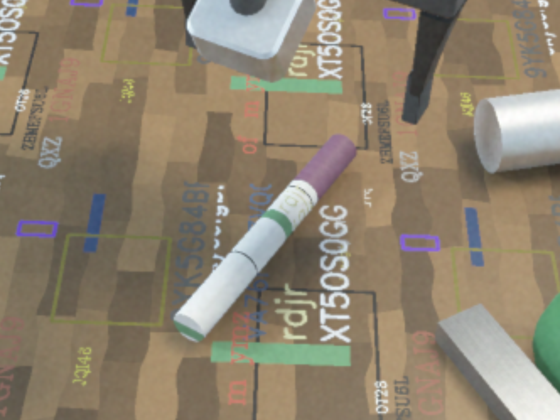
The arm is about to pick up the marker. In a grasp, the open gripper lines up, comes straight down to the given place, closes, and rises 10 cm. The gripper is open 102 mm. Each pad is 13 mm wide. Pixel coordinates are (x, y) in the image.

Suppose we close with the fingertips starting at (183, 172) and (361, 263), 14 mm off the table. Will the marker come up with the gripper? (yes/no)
no
